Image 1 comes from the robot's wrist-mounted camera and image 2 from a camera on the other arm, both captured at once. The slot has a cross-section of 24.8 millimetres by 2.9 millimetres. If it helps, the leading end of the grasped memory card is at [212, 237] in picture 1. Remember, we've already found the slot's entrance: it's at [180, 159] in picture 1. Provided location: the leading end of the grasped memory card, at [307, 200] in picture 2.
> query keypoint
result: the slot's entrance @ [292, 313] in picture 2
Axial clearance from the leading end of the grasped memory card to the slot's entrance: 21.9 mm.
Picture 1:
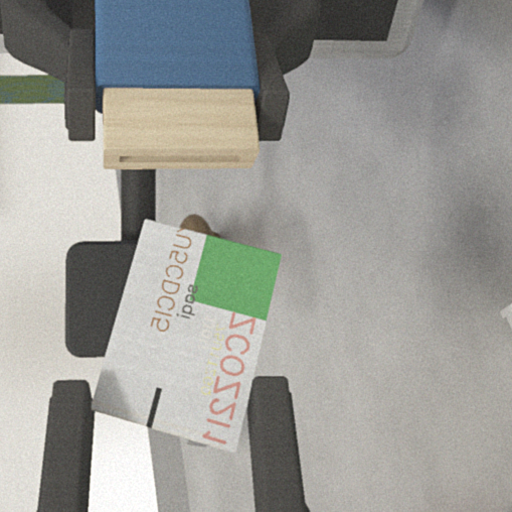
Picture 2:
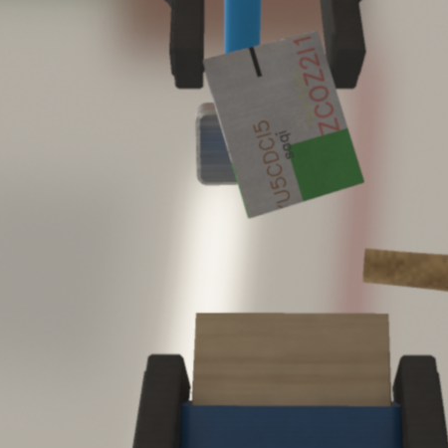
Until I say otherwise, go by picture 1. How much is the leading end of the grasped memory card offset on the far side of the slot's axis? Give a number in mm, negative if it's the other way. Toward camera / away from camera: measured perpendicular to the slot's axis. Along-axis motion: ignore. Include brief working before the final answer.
Picture 1: leading end at [212, 237], slot at [180, 159]
Picture 2: leading end at [307, 200], slot at [292, 313]
Let g be the gap along the axis, d the offset away from picture 1's camera, and s the offset to the right in picture 1
s ≈ 4.9 mm
In picture 1 it looks 13.7 mm out along the axis: 0.9 g + 0.44 d - 0.01 s = 13.7
In picture 2 it looks 21.4 mm out along the axis: 1.0 g + 0.03 d - 0.01 s = 21.4
Solving: g = 21.9 mm, d = -13.5 mm
=> -13.5
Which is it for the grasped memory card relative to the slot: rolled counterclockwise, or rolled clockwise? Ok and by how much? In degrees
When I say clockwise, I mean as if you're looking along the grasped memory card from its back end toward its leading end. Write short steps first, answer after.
Across its leading end, its midline runs from [145, 219] to [281, 254]
Matched to the slot, that would run from [145, 217] to [279, 256]
So it's rolled about 9° counterclockwise
=> counterclockwise, 9 degrees
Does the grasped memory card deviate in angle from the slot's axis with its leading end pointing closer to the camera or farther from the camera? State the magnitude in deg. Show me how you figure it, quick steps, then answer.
If it were straight, the grasped memory card would be seen about 71° from end-on
It's seen about 81° from end-on
Its back end leans 81 - 71 = 10° farther from the camera, so its leading end points closer to the camera
=> closer, 10 degrees
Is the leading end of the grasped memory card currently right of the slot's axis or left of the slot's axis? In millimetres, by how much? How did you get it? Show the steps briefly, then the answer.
Leading end at [212, 237], slot at [180, 159]
Gap along the axis ≈ 21.9 mm
Pushed straight in, it lands at [203, 124]
Its miss has a component of 25.2 px right
Scale that way ≈ 5.16 px/mm
Offset = 25.2 / 5.16 = 4.9 mm
=> right, 4.9 mm
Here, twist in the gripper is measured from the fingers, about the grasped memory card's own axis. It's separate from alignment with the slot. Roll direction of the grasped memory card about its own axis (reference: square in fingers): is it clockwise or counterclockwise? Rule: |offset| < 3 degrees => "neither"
counterclockwise
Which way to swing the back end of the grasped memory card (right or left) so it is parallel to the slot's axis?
right
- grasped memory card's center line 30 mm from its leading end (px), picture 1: [165, 417]
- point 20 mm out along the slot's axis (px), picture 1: [186, 253]
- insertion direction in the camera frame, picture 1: [-0.06, -0.89, 0.45]
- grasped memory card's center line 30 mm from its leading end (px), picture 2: [263, 55]
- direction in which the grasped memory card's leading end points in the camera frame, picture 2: [0.29, 0.95, -0.08]
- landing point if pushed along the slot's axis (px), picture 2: [307, 316]
